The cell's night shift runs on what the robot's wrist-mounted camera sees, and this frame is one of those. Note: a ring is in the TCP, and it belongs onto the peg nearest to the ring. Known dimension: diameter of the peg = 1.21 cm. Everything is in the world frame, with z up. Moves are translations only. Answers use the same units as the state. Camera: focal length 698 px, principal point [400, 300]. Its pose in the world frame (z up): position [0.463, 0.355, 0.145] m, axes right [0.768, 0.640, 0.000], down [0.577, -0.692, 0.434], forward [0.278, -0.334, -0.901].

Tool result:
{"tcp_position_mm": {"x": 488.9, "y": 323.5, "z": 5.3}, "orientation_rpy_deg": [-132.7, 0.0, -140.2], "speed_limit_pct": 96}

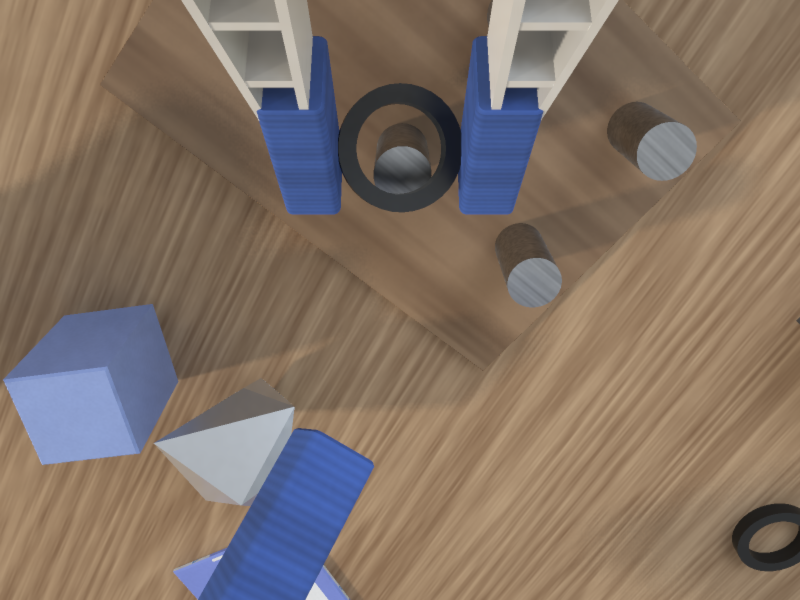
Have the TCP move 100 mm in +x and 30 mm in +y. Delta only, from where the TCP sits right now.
{"x": 100.0, "y": 30.0, "z": 0.0}
